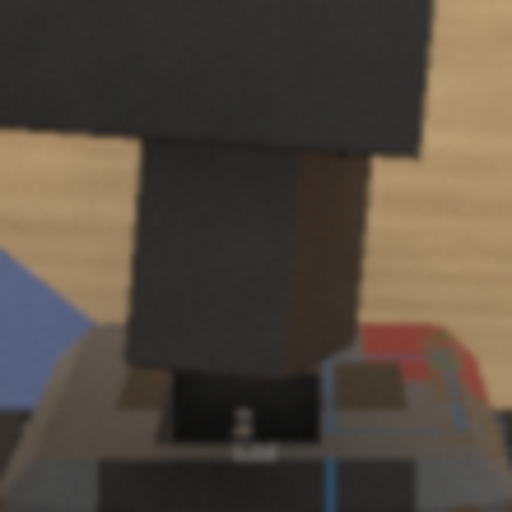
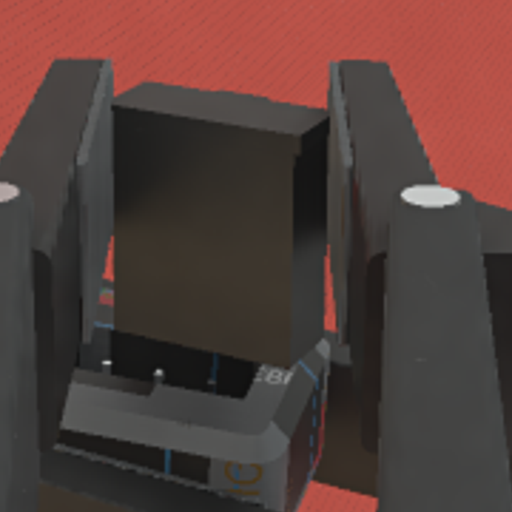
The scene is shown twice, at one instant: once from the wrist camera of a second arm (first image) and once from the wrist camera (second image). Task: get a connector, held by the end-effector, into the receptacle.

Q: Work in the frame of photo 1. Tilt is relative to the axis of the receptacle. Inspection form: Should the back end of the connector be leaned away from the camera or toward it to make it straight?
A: The back end should be leaned 4° toward the camera.

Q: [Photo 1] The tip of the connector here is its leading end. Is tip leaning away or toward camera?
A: toward

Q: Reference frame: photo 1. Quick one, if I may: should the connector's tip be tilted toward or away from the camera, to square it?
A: Away

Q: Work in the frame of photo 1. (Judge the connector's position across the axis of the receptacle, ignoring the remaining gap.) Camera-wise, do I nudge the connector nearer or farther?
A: farther

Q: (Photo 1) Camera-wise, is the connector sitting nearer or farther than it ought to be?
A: nearer

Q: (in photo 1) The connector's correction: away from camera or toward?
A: Away from the camera.

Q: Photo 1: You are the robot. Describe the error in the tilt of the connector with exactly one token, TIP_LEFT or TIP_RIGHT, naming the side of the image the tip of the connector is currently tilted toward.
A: TIP_LEFT

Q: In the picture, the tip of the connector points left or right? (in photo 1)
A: left
